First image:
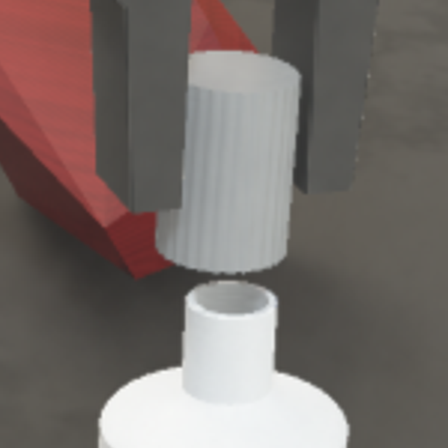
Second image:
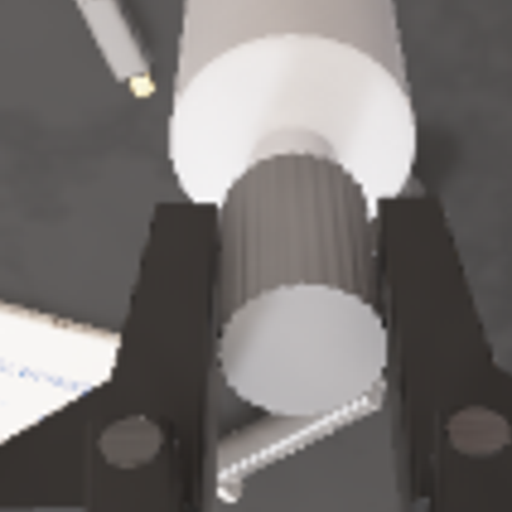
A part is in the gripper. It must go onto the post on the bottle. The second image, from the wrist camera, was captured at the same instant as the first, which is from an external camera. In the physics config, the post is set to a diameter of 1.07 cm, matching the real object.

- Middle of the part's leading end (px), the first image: (220, 246)
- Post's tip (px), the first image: (231, 299)
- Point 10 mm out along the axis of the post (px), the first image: (236, 219)
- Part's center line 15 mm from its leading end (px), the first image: (230, 127)
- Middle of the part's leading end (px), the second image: (294, 214)
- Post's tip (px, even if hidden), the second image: (295, 220)
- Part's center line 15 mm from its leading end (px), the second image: (300, 304)
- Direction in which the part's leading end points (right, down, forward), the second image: [-0.03, -0.51, 0.86]
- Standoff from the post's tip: 4.9 mm
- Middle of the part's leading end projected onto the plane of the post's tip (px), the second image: (293, 189)
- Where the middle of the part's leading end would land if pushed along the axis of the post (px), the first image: (218, 284)

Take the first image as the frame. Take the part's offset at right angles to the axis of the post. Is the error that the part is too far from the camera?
Yes

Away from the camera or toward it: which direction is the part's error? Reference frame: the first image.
Away from the camera.

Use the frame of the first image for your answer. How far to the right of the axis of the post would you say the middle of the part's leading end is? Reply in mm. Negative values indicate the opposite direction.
-1.7

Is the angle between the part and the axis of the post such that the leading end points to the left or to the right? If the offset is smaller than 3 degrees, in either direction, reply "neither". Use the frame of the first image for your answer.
neither

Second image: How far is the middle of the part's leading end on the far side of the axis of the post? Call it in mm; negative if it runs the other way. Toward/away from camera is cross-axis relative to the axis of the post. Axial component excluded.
-4.2

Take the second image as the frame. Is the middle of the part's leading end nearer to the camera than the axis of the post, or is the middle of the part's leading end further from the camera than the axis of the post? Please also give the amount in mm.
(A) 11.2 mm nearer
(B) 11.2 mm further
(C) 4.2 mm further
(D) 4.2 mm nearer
D
